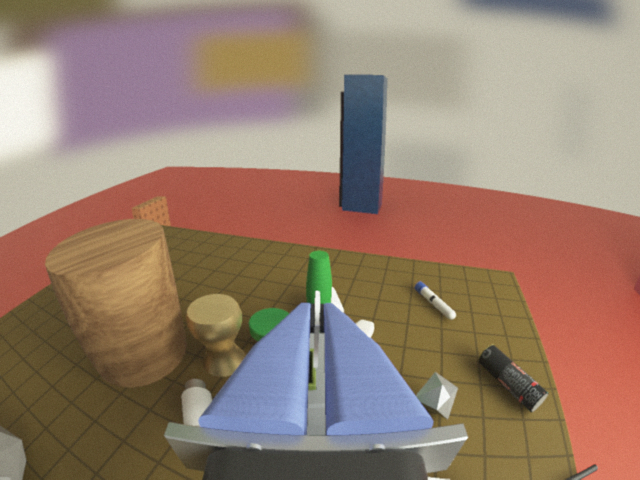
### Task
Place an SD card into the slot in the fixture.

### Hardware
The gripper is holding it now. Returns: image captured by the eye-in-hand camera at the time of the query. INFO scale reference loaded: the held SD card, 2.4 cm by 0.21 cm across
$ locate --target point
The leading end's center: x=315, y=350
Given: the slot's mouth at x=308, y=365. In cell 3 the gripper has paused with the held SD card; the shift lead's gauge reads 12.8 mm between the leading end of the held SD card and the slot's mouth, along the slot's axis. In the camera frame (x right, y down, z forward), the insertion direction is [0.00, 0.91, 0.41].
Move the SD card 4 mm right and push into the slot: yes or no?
No. That move goes the wrong way. Swing the SD card's upper end 7° away from the camera, pivoting on its leading end. Shift the SD card 4 mm left. Then push it straight in.
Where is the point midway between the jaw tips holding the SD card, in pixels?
x=317, y=306
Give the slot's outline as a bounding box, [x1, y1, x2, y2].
[305, 350, 312, 382]
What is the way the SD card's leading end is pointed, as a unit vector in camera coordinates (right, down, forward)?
[-0.03, 0.86, 0.52]
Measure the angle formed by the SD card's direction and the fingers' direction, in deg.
83°
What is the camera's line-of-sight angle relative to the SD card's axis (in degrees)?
39°
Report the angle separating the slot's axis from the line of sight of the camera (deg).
43°
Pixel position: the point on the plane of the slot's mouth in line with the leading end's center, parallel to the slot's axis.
x=315, y=366
